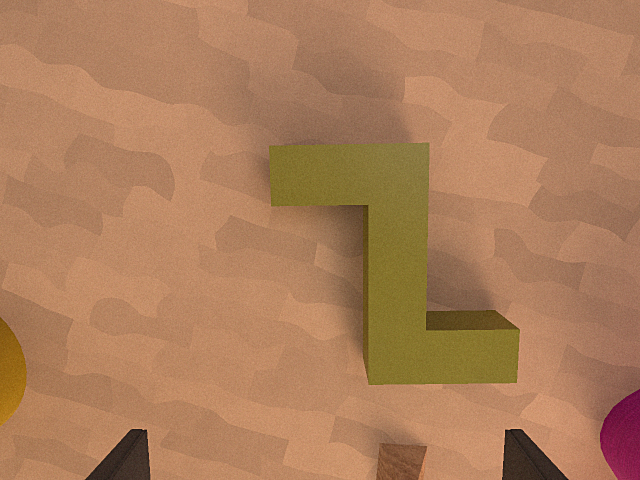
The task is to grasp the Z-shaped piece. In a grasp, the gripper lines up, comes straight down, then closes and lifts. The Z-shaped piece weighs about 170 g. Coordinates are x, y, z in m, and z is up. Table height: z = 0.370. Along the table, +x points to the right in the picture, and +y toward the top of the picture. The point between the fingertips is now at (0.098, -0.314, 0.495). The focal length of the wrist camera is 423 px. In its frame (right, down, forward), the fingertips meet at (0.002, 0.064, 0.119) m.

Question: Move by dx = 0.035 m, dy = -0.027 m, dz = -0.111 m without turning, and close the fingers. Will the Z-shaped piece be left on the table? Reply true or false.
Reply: true

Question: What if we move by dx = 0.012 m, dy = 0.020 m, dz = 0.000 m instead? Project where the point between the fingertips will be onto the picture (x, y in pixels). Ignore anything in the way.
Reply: (370, 402)
